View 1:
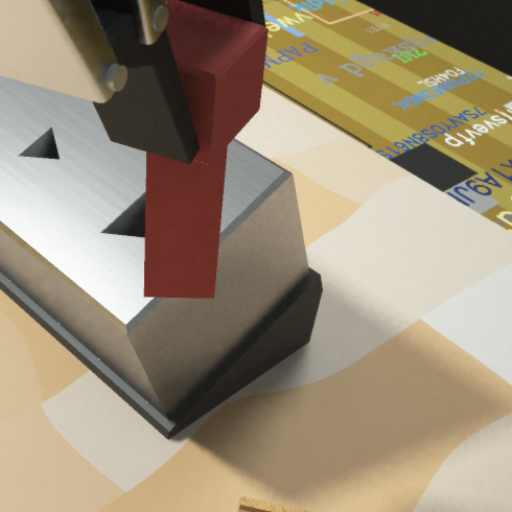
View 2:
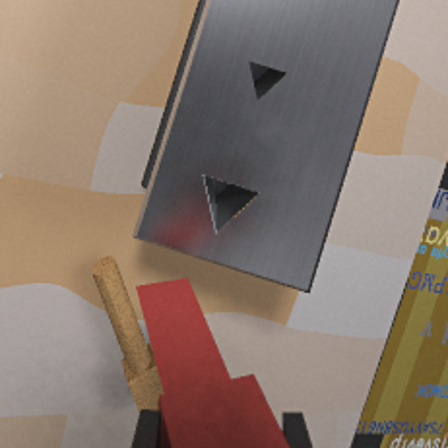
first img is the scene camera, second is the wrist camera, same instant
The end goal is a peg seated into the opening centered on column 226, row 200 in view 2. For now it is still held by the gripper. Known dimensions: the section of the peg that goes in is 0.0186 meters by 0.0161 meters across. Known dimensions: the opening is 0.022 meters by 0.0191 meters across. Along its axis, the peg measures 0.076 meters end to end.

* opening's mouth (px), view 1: (141, 218)
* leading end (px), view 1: (178, 283)
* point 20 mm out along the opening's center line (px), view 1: (125, 178)
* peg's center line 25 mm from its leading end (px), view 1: (182, 212)
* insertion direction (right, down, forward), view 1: [0.22, 0.59, 0.77]
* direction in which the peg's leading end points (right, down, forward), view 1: [-0.01, 0.76, 0.64]
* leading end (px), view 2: (161, 296)
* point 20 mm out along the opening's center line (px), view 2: (228, 222)
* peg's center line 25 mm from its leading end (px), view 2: (178, 348)
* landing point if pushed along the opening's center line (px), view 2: (165, 275)
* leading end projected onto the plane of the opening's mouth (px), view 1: (188, 309)

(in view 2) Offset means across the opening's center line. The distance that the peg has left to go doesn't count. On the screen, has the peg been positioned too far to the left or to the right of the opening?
It has been positioned too far to the left.

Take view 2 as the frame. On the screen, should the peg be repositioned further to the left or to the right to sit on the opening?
It should be repositioned further to the right.

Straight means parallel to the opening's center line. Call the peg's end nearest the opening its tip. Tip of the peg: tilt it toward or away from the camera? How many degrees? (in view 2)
Away, 5°

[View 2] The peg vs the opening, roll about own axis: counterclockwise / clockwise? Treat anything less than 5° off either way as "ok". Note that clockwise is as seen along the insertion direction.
counterclockwise

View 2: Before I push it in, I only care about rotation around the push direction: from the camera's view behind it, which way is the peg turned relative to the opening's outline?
Counterclockwise

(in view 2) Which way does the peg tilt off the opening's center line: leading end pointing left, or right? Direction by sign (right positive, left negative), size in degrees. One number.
-18

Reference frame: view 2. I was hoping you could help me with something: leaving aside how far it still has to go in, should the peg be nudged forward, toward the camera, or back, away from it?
forward

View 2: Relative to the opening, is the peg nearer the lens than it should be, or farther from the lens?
Farther

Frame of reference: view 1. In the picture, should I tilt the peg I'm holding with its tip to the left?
No

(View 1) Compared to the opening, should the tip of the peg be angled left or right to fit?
Right.

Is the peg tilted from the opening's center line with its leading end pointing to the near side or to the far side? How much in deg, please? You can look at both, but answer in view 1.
8° to the near side

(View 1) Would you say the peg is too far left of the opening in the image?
No

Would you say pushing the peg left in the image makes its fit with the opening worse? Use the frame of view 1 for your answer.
No
